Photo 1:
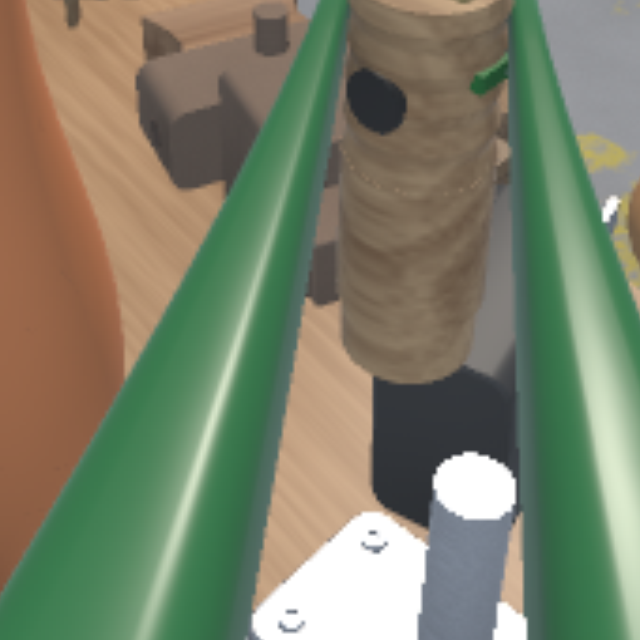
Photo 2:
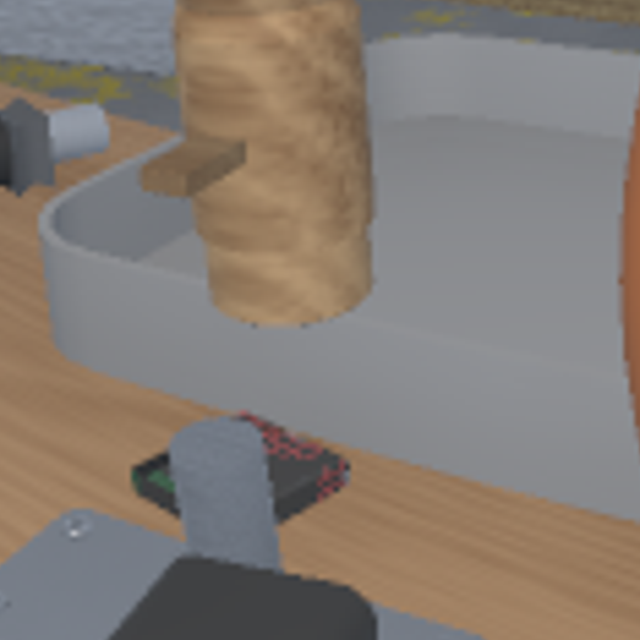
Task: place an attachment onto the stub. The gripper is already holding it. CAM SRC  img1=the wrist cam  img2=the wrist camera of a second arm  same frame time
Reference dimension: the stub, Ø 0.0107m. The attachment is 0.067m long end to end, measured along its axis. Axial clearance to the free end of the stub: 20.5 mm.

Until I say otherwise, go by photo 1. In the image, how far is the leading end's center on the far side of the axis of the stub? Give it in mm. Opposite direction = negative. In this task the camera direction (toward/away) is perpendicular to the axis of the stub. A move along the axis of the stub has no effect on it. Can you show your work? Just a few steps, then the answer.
Photo 1: leading end at (407, 334), stub at (475, 486)
Photo 2: leading end at (292, 290), stub at (215, 443)
Let g be the gap along the axis, d the offset away from photo 1's camera, and s the offset to the right in photo 1
s ≈ -11.1 mm
In photo 1 it looks 15.9 mm out along the axis: 0.7 g + 0.72 d + 0.03 s = 15.9
In photo 2 it looks 14.4 mm out along the axis: 0.82 g - 0.56 d + 0.09 s = 14.4
Solving: g = 20.5 mm, d = 2.6 mm
=> +2.6
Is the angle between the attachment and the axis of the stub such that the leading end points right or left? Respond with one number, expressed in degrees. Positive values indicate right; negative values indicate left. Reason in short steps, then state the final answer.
Leading end at (407, 334)
30 mm back along its center line: (420, 141)
If it were straight, that would be at (428, 132)
The difference has a component of 6.3 px left
At about 8.47 px/mm, that's 6.3 / 8.47 = 0.7 mm
Its tail end leans asin(0.7 / 30) = 1° that way, so its leading end points right
=> +1
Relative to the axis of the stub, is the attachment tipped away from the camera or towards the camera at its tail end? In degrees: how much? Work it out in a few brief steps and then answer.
Leading end at (407, 334)
30 mm back along its center line: (420, 141)
If it were straight, that would be at (428, 132)
The difference has a component of 9.0 px towards the camera
At about 4.62 px/mm, that's 9.0 / 4.62 = 1.9 mm
Its tail end leans asin(1.9 / 30) = 4° that way, so its leading end points away from the camera
=> 4° towards
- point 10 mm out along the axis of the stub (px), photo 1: (483, 427)
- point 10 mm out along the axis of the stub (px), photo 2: (202, 369)
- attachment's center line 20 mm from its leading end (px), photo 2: (274, 109)
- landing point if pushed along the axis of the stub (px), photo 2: (313, 449)
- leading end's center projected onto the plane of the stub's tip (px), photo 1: (394, 456)
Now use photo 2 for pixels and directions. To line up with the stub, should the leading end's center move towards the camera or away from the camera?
away
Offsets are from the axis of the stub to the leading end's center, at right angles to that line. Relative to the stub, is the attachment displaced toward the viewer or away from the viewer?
Toward the viewer
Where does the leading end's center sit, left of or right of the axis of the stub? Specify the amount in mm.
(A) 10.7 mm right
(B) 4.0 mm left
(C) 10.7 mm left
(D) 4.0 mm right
A
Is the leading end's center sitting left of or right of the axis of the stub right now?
right
